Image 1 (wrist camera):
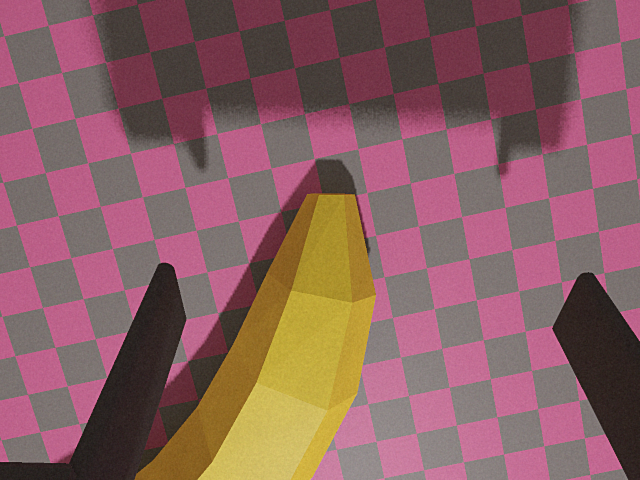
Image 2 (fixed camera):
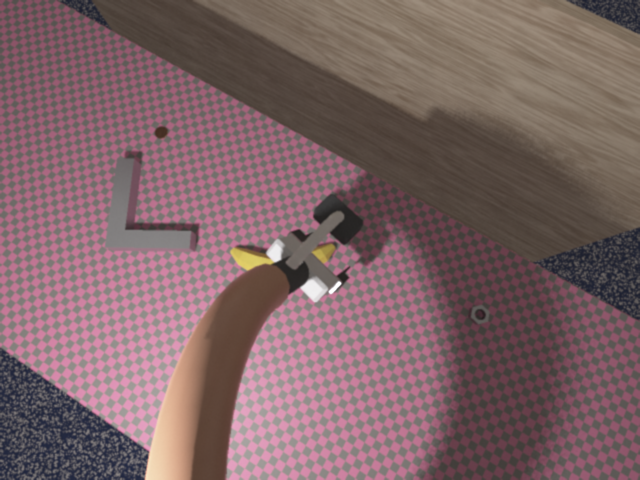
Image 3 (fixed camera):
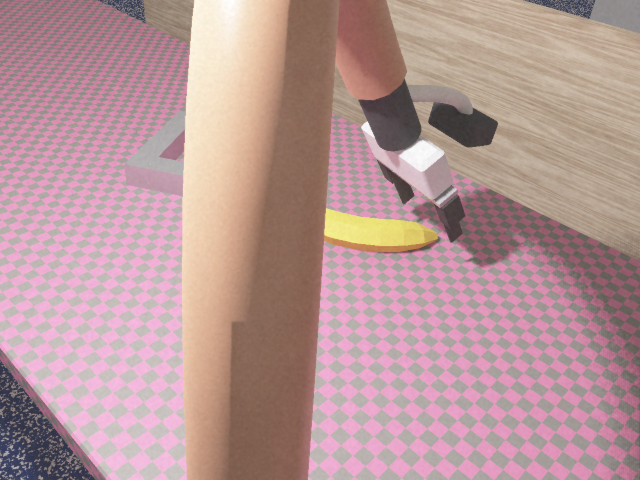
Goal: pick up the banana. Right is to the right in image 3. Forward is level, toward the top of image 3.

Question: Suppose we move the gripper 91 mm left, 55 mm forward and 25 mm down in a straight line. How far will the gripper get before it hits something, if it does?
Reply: About 48 mm
